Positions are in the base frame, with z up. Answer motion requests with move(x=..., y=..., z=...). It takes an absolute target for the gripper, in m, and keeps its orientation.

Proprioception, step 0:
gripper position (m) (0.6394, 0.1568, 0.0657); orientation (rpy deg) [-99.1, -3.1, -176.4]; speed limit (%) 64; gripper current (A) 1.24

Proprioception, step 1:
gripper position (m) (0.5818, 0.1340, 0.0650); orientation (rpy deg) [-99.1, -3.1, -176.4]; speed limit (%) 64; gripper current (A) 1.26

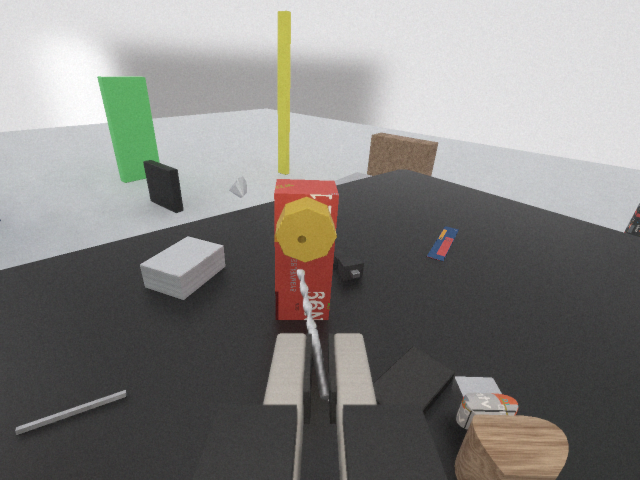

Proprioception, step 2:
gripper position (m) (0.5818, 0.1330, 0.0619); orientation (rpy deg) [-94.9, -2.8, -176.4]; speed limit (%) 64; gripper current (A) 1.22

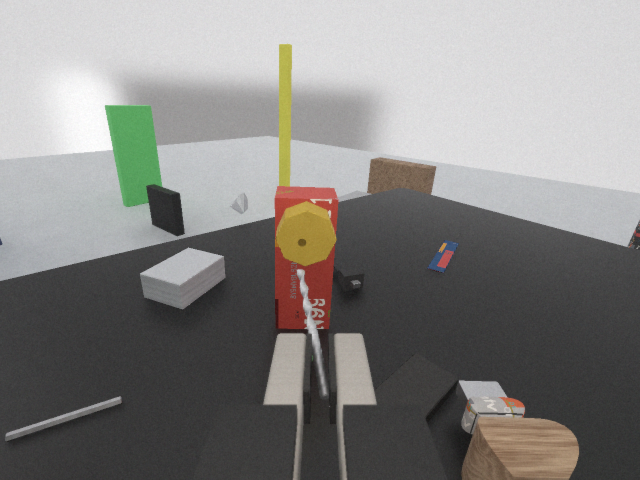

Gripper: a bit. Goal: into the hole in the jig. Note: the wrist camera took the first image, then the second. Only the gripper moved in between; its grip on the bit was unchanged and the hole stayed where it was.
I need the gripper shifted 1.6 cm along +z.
move(x=0.5818, y=0.1330, z=0.0779)
